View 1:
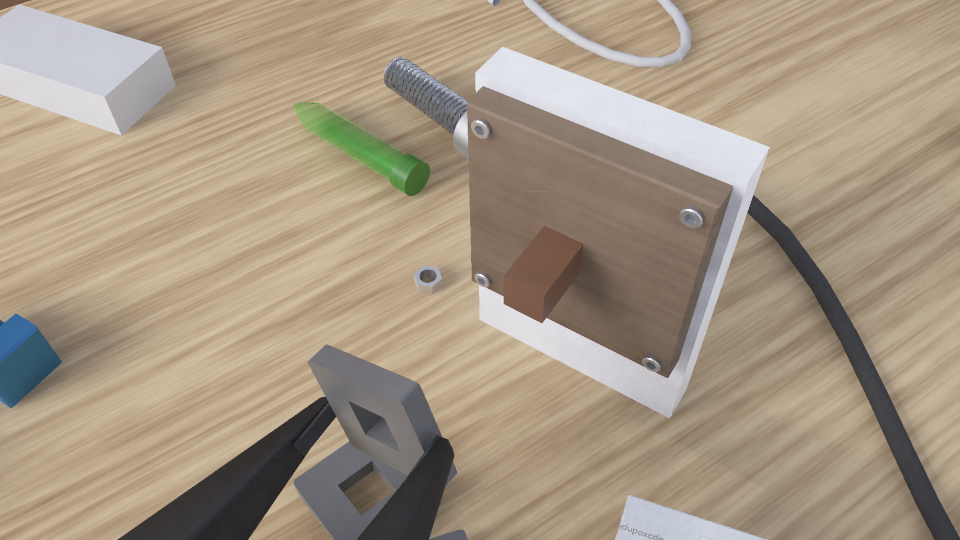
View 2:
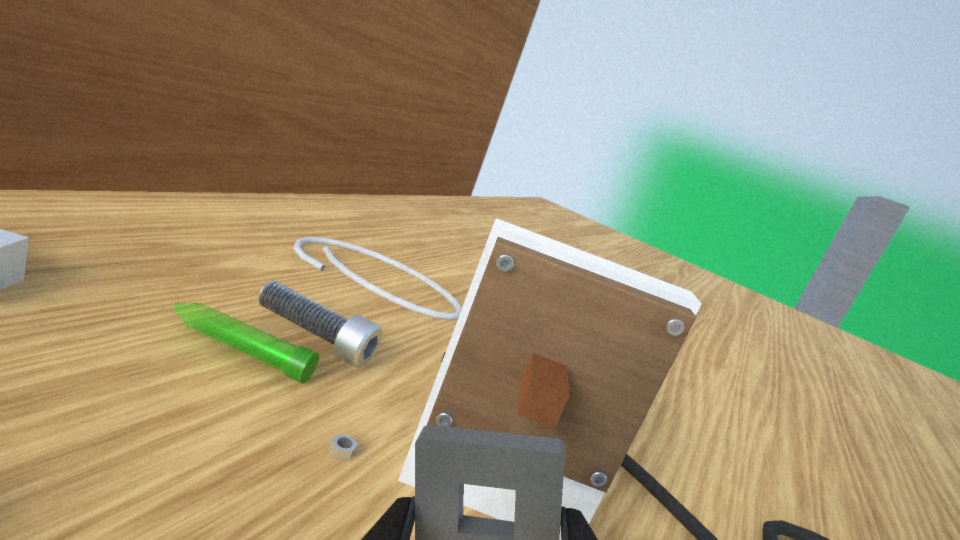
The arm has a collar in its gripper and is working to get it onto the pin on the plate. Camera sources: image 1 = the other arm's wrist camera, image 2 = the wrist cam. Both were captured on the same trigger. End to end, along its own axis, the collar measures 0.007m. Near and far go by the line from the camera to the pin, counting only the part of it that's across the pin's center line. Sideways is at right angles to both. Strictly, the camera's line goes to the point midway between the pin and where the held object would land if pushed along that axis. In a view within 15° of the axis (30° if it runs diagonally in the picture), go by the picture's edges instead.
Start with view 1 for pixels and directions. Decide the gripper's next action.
Tilt the collar's tail end 4 degrees right, pivoting on its leading end. Roll it 19 degrees clockwise, as seen from its tail end. Shift the collar 9 mm right and 9 mm toward the camera. Then guide it straight on.
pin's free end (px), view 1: [523, 299]
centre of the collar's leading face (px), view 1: [391, 408]
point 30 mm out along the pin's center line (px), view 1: [461, 379]
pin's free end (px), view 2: [543, 405]
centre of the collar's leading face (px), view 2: [490, 494]
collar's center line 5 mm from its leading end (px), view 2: [487, 507]
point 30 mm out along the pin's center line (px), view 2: [543, 461]
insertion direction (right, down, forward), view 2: [0.11, -0.27, 0.96]
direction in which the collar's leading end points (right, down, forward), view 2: [0.16, -0.22, 0.96]
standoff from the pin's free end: 44 mm
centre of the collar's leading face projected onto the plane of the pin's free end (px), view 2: [503, 403]
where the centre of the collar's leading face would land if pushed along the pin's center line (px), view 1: [486, 291]
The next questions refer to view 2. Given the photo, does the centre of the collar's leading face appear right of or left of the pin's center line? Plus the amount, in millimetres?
left, 13 mm
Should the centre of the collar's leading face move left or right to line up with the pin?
right
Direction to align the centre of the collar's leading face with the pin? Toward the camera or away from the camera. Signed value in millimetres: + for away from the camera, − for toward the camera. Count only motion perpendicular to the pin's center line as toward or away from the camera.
-1
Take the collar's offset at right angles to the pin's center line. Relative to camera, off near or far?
Far
